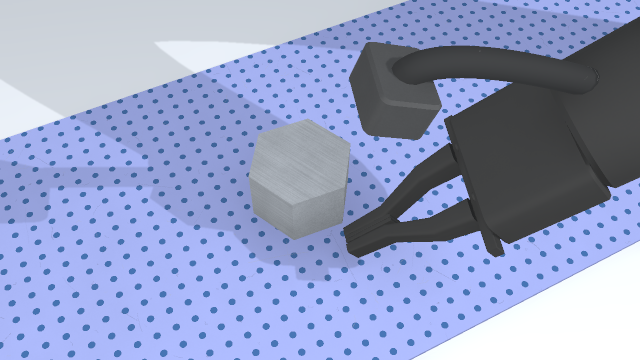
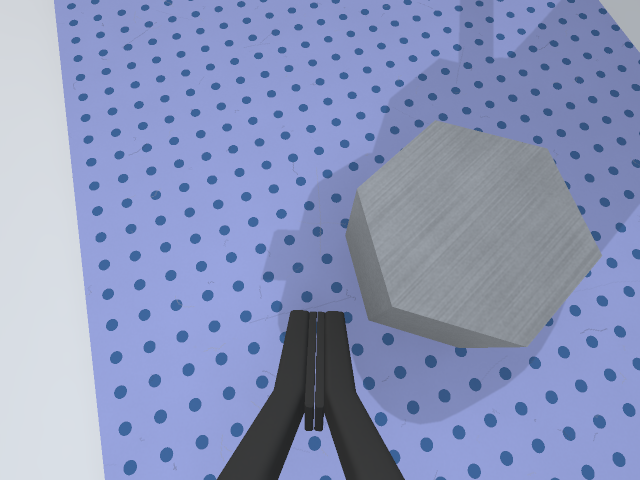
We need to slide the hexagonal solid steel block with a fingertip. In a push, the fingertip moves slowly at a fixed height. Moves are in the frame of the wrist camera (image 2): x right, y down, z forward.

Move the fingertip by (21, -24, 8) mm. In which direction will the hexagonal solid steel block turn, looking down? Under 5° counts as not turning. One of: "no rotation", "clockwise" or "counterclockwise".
clockwise

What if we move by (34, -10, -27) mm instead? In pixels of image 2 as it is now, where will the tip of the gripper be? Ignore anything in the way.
(445, 311)
